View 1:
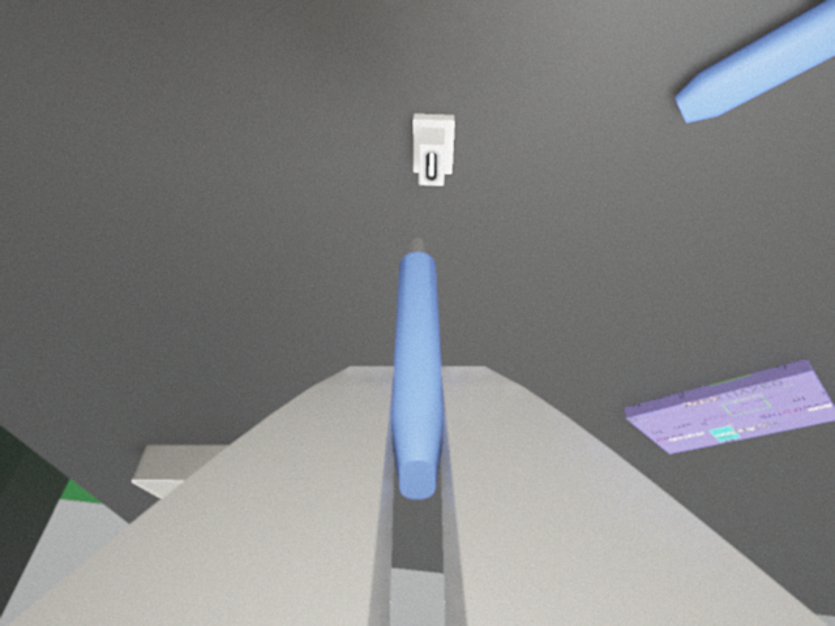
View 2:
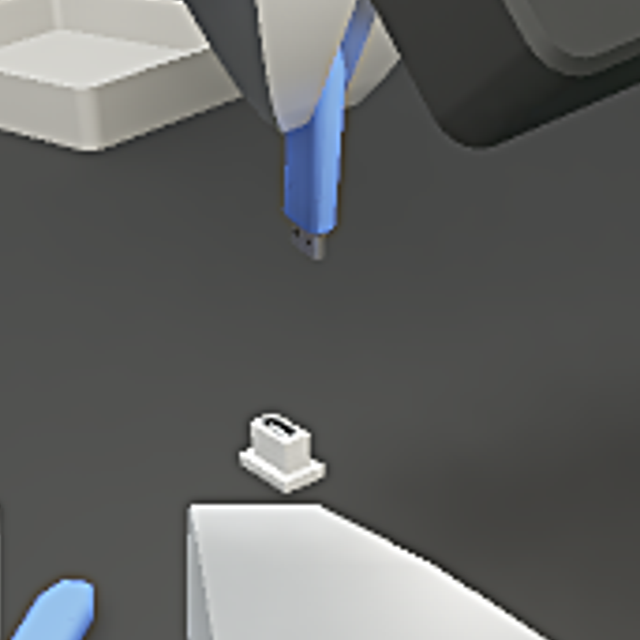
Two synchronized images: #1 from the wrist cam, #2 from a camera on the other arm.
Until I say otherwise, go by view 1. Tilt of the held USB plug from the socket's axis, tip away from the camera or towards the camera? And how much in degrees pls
Away, 15°

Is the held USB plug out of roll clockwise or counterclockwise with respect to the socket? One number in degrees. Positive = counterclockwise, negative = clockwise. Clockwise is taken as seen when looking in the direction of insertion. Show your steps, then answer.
Across its tip, its midline runs from (410, 257) to (424, 257)
Matched to the socket, that would run from (410, 257) to (424, 257)
So it's rolled about 0°
So: 0

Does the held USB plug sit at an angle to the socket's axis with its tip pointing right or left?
Left

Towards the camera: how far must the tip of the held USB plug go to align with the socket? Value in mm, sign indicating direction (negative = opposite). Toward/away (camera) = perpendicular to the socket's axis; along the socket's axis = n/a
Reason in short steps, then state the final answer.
View 1: tip at (417, 257), socket at (431, 166)
View 2: tip at (306, 249), socket at (279, 426)
Let g be the gap along the axis, d the offset away from view 1's camera, and s the offset to the right in view 1
s ≈ -1.1 mm
In view 1 it looks 15.9 mm out along the axis: 0.59 g + 0.8 d + 0.01 s = 15.9
In view 2 it looks 33.2 mm out along the axis: 0.87 g + 0.42 d - 0.25 s = 33.2
Solving: g = 43.9 mm, d = -12.5 mm
So: -12.5

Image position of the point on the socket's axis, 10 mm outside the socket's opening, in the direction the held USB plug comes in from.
(429, 192)

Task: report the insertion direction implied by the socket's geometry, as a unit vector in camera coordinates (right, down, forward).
[0.08, -0.79, 0.60]

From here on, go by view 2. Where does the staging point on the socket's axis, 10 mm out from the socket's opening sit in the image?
(276, 384)

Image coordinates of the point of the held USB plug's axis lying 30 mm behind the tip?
(315, 112)

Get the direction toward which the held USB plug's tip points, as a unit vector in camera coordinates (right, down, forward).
[0.05, 0.76, 0.65]

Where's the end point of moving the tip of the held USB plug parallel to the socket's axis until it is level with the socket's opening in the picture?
(317, 449)

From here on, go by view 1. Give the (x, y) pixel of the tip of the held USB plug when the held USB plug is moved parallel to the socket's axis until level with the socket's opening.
(431, 121)
